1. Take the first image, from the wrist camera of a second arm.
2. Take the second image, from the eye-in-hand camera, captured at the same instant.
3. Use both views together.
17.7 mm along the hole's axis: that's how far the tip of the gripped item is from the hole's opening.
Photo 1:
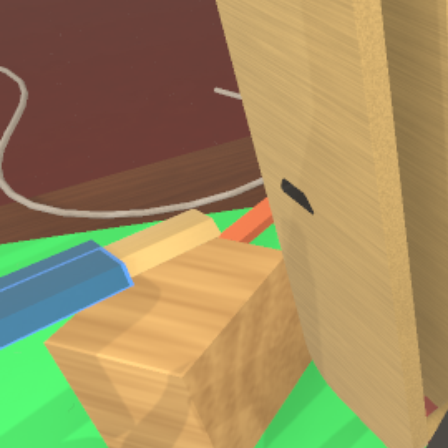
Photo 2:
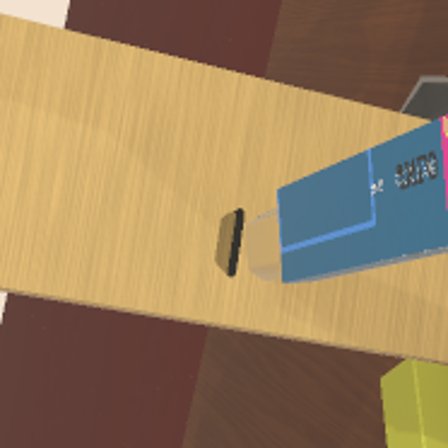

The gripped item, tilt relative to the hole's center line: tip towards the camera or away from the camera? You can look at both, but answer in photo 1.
away

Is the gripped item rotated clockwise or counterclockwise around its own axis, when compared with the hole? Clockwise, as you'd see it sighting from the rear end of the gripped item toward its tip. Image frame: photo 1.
counterclockwise

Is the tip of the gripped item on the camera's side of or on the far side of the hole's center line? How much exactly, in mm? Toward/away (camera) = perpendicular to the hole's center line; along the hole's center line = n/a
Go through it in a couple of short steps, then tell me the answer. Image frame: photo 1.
Photo 1: tip at [205, 220], hole at [295, 194]
Photo 2: tip at [255, 247], hole at [229, 241]
Let g be the gap along the axis, d the offset away from photo 1's camera, and s the offset downward in photo 1
s ≈ -2.9 mm
In photo 1 it looks 16.9 mm out along the axis: 0.94 g + 0.33 d = 16.9
In photo 2 it looks 1.5 mm across the axis (down is positive): 0.93 d - 0.36 s = 1.5
Solving: g = 17.8 mm, d = 0.5 mm
Final answer: 0.5 mm to the far side

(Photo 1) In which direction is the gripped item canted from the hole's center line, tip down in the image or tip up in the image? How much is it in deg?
0°

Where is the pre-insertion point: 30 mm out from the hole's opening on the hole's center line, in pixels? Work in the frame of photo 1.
[146, 263]

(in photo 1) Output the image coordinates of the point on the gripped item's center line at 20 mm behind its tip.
[92, 270]

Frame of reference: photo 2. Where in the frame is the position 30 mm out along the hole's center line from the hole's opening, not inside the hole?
[298, 234]

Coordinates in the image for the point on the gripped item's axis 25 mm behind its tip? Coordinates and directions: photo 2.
[313, 229]

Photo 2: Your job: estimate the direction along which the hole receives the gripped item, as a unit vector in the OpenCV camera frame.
[-0.36, 0.07, 0.93]

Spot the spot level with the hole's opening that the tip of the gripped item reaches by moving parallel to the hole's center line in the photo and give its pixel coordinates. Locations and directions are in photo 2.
[217, 250]

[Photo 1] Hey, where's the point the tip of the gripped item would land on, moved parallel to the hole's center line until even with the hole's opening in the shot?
[288, 182]

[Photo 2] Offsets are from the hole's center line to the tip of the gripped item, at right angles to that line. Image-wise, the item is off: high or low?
Low

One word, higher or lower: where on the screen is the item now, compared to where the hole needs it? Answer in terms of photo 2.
lower

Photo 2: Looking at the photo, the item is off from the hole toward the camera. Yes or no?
Yes
